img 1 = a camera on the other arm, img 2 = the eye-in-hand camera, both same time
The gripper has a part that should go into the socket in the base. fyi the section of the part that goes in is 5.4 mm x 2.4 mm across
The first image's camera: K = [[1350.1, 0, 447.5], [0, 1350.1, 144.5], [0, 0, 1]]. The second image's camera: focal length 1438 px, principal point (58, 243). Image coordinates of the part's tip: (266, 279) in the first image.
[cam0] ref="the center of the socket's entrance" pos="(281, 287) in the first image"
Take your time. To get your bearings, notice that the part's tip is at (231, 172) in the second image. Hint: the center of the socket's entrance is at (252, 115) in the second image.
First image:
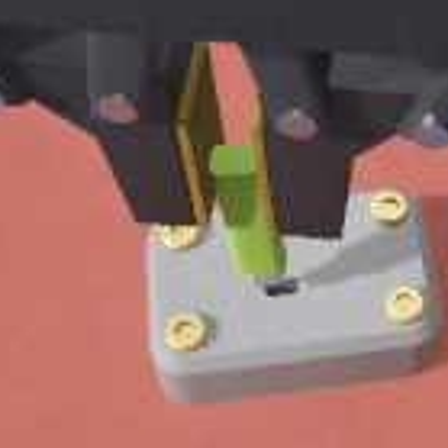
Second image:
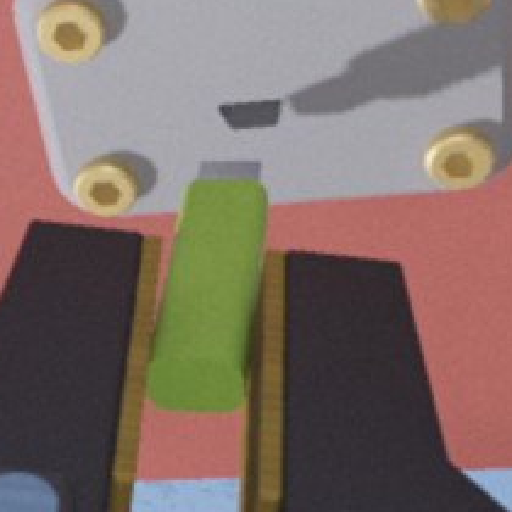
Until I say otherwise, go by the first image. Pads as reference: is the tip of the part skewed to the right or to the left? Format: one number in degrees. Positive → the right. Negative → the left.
4

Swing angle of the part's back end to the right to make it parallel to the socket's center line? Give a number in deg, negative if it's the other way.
3

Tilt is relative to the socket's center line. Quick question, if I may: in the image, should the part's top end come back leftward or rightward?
It should come back 3° rightward.

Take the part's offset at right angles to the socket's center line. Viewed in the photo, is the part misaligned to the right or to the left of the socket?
Left

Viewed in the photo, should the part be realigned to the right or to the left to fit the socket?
Right

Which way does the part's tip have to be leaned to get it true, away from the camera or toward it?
Away

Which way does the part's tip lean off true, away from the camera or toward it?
Toward

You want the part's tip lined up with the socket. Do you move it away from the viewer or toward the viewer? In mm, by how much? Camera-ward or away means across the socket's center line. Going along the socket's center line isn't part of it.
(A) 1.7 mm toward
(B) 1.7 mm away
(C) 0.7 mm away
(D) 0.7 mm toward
B

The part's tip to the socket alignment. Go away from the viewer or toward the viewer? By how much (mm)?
1.7 mm away
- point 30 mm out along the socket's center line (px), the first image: (265, 173)
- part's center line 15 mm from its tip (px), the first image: (252, 218)
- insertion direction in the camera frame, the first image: [-0.03, 0.58, 0.81]
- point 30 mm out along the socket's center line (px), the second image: (242, 345)
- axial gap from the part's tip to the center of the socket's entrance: 5.9 mm
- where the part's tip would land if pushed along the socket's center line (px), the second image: (234, 133)
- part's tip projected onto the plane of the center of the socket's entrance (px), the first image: (269, 299)

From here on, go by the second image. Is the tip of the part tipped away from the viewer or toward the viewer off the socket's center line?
away

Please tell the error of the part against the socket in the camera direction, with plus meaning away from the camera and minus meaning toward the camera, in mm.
+2.1 mm

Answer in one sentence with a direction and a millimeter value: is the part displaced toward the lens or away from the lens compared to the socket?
It is displaced 2.1 mm away from the lens.
